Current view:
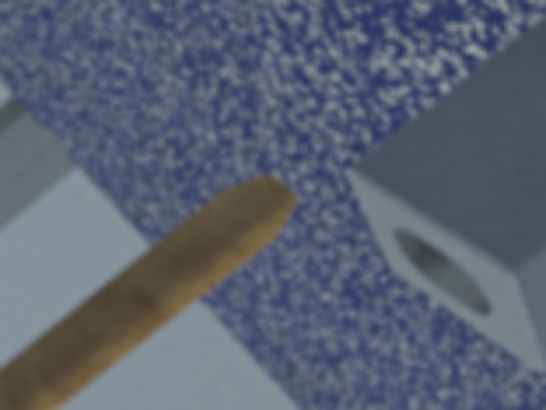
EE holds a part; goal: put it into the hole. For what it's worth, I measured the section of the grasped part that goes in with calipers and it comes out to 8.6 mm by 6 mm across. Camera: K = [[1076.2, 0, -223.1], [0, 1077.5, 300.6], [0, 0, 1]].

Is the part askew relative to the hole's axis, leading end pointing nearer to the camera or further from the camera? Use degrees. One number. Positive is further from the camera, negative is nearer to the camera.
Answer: 2
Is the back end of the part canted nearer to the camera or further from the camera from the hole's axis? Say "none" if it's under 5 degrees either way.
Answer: none
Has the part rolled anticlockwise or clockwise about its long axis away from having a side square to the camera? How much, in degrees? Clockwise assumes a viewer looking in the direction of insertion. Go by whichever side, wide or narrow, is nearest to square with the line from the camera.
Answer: 25 degrees clockwise
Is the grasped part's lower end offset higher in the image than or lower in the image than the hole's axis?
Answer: Higher
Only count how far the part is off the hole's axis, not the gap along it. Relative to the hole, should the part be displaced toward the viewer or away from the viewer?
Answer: Toward the viewer
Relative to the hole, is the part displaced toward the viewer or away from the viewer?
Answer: Away from the viewer
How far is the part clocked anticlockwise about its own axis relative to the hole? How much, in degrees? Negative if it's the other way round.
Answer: 23
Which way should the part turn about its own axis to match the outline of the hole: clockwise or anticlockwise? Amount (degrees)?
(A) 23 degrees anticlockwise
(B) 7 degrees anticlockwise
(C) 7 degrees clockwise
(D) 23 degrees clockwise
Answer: D
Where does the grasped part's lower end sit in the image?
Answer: [280, 188]
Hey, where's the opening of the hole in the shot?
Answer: [440, 270]
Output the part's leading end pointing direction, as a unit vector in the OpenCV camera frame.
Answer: [0.76, -0.64, -0.13]
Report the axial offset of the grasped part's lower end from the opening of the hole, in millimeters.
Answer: 2.4
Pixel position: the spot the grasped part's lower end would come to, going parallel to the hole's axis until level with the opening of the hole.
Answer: [300, 172]
